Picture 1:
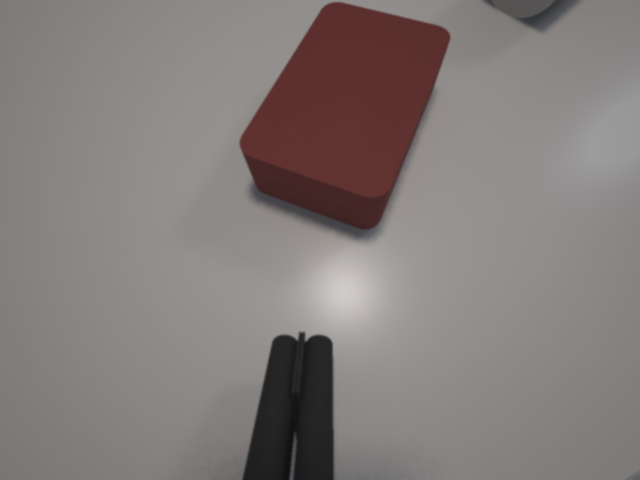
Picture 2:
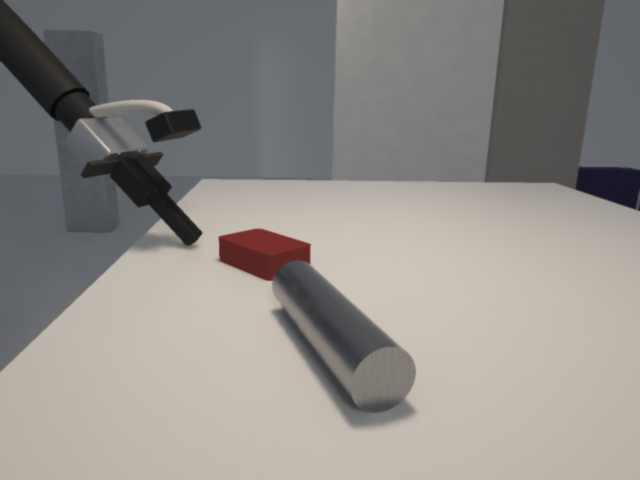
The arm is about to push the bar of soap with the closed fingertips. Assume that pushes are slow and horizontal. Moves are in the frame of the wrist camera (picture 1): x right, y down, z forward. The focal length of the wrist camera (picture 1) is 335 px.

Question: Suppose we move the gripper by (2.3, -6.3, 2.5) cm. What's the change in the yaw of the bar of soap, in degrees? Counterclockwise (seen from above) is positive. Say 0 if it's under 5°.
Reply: 10

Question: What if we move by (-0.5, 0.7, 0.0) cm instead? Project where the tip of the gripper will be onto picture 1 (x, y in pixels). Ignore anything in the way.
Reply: (288, 374)

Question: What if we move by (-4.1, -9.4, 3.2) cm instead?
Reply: (209, 108)
